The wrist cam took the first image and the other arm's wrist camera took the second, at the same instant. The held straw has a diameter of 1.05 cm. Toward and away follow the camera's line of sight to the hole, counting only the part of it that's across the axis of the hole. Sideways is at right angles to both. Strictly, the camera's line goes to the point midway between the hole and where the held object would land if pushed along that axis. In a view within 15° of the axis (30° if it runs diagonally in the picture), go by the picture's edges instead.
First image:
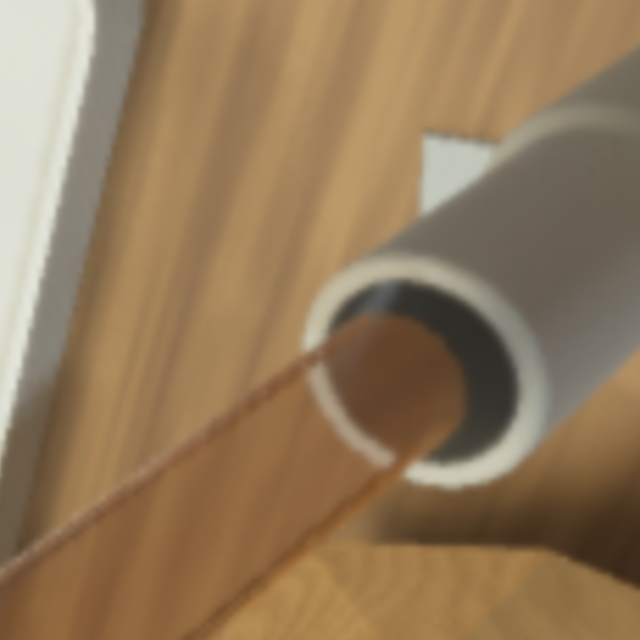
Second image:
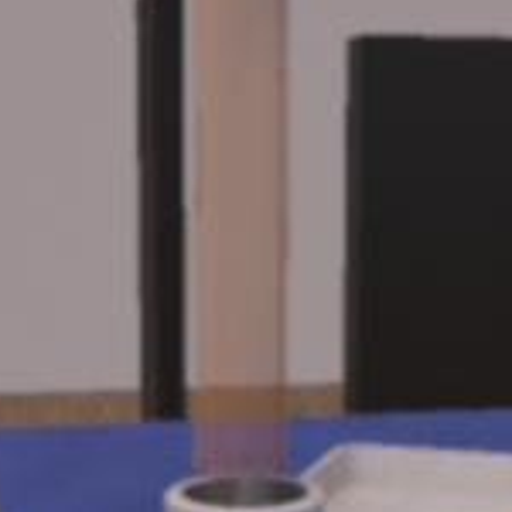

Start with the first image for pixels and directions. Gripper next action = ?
It's lined up and straight, so guide it straight in.
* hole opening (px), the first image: [417, 373]
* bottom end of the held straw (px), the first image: [393, 381]
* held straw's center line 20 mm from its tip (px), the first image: [248, 494]
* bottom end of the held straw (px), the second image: [240, 467]
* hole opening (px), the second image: [245, 491]
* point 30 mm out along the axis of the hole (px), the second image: [245, 229]
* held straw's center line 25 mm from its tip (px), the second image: [240, 248]
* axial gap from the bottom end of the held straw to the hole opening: 2.8 mm
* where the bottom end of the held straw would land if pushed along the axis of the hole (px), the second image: [240, 491]
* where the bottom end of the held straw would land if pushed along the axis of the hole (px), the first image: [412, 367]
